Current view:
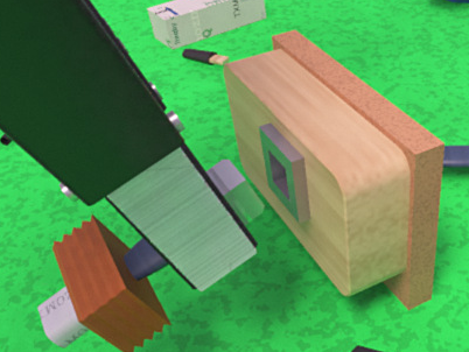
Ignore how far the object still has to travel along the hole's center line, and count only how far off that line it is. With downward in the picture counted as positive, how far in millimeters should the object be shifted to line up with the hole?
+1.1 mm
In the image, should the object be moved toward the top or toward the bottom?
Bottom
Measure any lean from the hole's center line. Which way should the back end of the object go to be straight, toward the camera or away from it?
Toward the camera, by 12°.
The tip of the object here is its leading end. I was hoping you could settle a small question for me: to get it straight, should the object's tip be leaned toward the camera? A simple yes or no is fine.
No
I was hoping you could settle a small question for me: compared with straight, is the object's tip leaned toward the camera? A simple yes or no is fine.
Yes
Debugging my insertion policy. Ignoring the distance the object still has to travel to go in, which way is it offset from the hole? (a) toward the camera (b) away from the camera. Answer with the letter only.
a
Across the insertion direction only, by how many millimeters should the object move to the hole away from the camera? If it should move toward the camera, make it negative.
+26.8 mm
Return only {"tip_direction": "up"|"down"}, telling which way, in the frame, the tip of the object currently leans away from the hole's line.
{"tip_direction": "up"}
